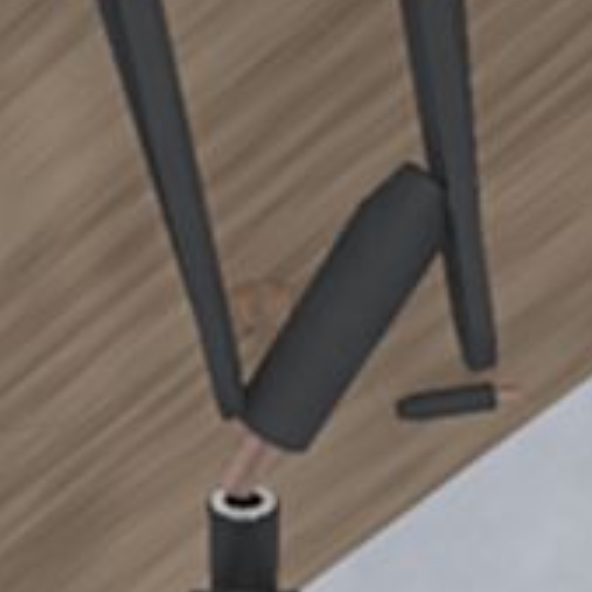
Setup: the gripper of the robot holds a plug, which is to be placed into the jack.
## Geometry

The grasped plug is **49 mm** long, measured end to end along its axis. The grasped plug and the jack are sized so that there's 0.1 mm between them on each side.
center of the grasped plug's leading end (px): (230, 488)
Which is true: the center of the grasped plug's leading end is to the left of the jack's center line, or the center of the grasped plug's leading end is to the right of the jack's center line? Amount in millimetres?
left, 1.8 mm
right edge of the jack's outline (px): (264, 500)
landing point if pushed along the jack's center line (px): (230, 500)
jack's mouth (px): (243, 500)
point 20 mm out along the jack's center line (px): (242, 367)
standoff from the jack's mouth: 1.9 mm
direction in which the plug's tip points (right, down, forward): [-0.48, 0.78, 0.40]
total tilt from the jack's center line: 30°
